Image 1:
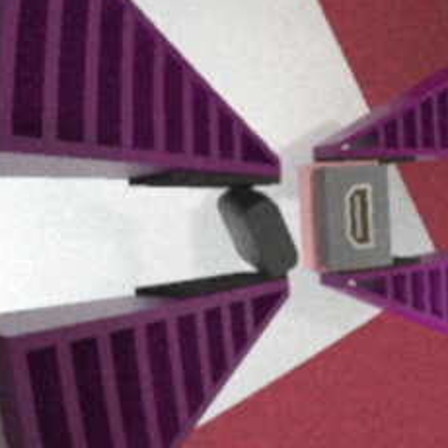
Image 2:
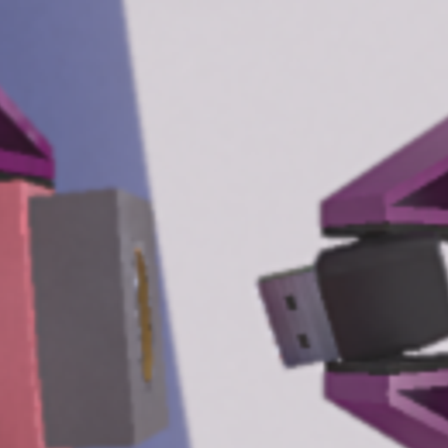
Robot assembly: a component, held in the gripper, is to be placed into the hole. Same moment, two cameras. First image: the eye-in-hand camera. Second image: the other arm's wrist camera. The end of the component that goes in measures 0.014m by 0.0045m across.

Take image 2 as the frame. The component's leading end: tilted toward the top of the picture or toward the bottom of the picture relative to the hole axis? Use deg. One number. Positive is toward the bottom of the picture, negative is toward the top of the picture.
7.9
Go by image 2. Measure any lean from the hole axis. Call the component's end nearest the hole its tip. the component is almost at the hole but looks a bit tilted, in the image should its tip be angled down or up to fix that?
its tip should be angled up.
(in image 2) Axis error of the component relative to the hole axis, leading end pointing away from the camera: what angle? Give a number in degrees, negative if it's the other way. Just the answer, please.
9.8
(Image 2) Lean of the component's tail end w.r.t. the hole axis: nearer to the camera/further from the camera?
nearer
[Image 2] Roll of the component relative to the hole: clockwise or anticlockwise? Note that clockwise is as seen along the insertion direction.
anticlockwise
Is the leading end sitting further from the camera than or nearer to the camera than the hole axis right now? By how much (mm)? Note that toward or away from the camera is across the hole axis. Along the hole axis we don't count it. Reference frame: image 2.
35 mm further
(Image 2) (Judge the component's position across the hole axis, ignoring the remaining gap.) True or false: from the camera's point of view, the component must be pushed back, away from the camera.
False
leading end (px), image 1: (231, 217)
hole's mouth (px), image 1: (359, 216)
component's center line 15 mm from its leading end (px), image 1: (253, 228)
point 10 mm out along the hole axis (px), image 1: (372, 217)
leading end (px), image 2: (271, 321)
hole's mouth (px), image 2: (144, 315)
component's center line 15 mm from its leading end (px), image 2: (371, 299)
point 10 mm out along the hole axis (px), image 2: (232, 309)
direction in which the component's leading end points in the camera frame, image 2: [-0.94, 0.22, 0.26]
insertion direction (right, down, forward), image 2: [-0.99, 0.08, 0.10]
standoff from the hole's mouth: 10 mm
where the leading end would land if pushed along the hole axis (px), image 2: (200, 326)
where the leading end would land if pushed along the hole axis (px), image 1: (226, 216)
